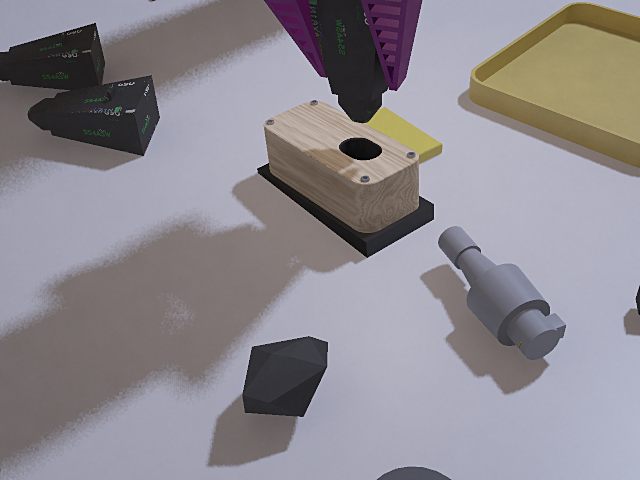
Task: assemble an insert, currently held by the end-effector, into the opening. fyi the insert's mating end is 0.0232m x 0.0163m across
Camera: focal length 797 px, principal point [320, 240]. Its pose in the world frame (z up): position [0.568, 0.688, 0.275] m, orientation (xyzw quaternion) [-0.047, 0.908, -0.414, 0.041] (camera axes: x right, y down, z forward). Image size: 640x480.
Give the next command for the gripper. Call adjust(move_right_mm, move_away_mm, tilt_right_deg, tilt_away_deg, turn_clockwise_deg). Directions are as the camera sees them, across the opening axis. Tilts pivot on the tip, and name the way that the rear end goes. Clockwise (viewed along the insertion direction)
adjust(-0.9, -1.9, -2, -5, 19)

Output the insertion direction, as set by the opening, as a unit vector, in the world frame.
[-0.05, 0.05, -1.00]

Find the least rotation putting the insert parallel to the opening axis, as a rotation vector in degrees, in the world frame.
[-5, 1, 0]

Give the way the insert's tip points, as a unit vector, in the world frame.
[-0.03, 0.14, -0.99]

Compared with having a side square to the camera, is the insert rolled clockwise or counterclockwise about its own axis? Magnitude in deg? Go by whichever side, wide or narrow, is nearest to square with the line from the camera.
Clockwise, 31°
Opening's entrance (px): [360, 148]
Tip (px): [360, 119]
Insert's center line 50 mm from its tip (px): [358, 23]
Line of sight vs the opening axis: 59°
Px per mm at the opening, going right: 1.9
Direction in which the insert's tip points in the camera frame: [0.05, 0.84, 0.54]
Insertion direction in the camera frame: [0.08, 0.79, 0.61]
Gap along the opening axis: 15.9 mm
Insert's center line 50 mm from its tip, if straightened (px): [355, 27]
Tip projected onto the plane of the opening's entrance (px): [361, 146]
